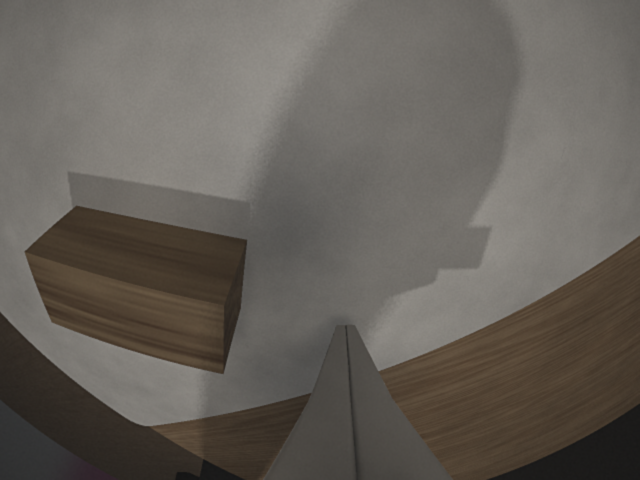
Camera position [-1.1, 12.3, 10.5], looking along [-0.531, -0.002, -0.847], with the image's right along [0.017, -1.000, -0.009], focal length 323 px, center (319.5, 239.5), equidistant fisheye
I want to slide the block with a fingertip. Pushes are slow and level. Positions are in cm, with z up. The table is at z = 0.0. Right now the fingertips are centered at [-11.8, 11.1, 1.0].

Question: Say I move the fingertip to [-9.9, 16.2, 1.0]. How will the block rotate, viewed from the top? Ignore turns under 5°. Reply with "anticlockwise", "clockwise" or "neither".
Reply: neither
